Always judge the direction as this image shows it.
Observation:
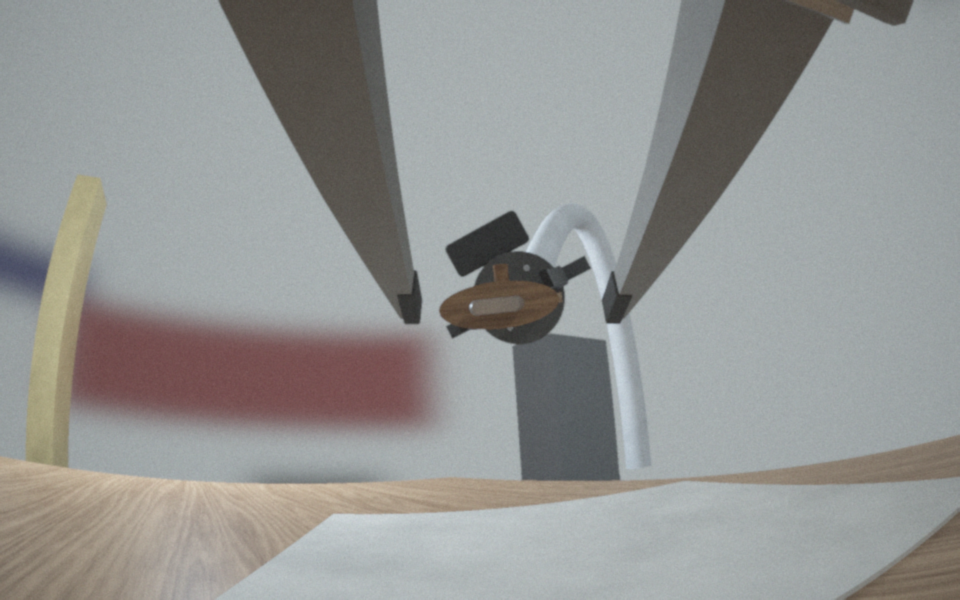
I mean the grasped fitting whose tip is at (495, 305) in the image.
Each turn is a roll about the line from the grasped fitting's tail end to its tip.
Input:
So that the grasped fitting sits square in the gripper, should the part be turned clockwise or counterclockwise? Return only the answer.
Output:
counterclockwise
